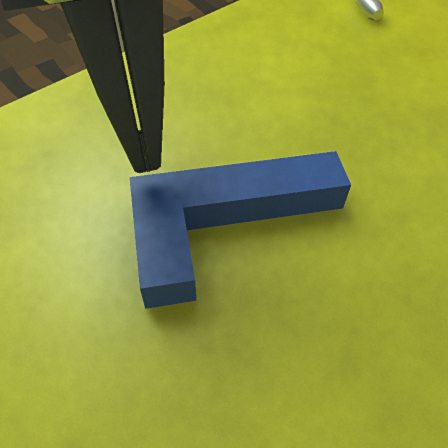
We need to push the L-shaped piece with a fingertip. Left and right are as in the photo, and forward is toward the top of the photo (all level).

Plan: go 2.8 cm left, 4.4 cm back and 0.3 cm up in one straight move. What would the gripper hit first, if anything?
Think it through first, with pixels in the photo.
Path of the gripper's tip: [147, 169] to [88, 225]
Height above the table: 3.4 cm to 3.7 cm
Nothing is in the way.
Answer: Nothing
